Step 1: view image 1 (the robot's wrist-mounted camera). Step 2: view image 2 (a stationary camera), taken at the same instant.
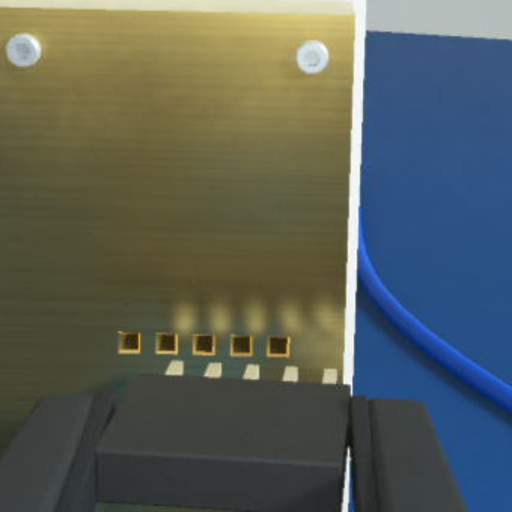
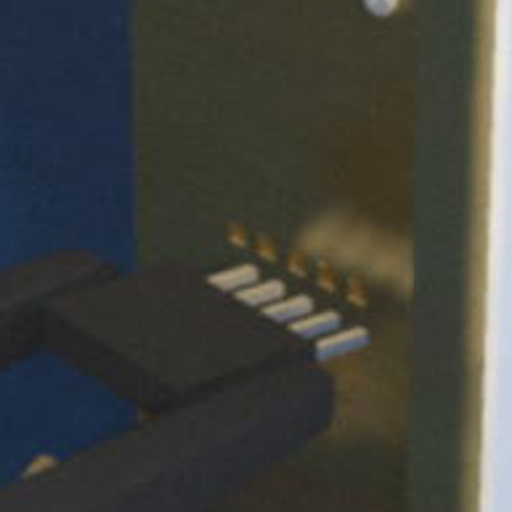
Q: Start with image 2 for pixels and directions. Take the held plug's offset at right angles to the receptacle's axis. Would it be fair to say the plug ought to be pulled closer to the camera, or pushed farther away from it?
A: pushed

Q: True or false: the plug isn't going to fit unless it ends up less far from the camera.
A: False

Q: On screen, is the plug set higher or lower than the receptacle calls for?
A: lower

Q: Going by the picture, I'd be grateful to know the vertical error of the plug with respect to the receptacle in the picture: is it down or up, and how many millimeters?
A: Down, 5.1 mm

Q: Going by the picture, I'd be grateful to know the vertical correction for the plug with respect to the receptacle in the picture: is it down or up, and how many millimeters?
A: Up, 5.1 mm

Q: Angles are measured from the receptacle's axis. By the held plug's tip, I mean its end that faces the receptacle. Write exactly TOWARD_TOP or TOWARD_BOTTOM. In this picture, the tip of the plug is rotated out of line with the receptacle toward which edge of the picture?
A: TOWARD_BOTTOM

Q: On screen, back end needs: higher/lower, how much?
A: Lower, 6°

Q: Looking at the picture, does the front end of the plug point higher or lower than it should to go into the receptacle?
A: lower

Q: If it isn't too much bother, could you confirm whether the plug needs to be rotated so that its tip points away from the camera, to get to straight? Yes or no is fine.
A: Yes

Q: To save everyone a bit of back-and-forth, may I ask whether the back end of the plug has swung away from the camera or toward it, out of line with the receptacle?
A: Away

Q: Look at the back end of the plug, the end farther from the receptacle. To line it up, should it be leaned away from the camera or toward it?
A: Toward it
